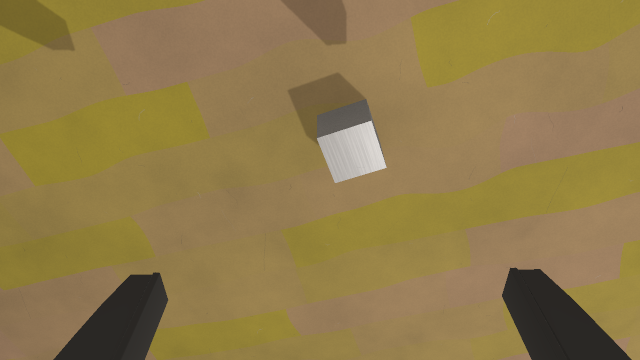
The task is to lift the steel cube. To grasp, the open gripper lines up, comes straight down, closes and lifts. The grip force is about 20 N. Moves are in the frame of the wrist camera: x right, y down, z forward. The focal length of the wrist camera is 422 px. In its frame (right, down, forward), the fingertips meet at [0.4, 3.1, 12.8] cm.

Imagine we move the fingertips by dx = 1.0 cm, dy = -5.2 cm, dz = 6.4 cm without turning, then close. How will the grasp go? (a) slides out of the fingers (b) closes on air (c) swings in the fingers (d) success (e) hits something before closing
d
